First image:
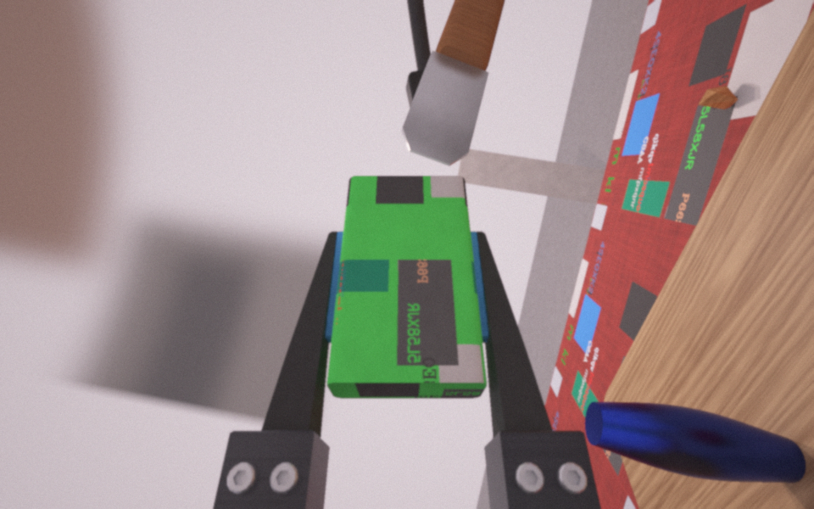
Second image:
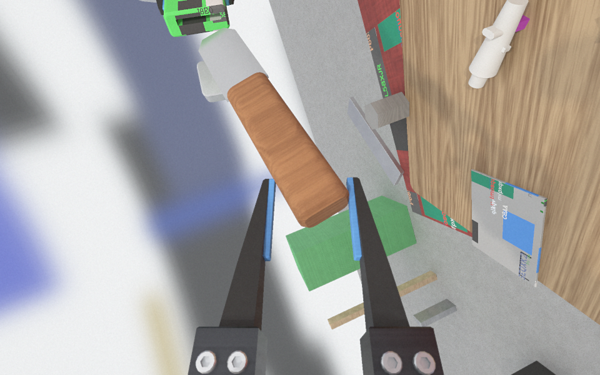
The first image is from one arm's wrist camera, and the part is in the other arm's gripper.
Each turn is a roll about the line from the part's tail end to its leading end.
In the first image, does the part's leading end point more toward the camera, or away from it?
toward

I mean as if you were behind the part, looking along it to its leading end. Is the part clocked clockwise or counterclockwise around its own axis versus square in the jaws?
counterclockwise

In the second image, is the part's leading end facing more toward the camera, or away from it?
away

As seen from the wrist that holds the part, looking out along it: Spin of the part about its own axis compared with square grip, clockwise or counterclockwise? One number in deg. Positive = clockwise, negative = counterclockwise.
-13

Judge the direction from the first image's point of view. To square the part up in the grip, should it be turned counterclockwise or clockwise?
counterclockwise
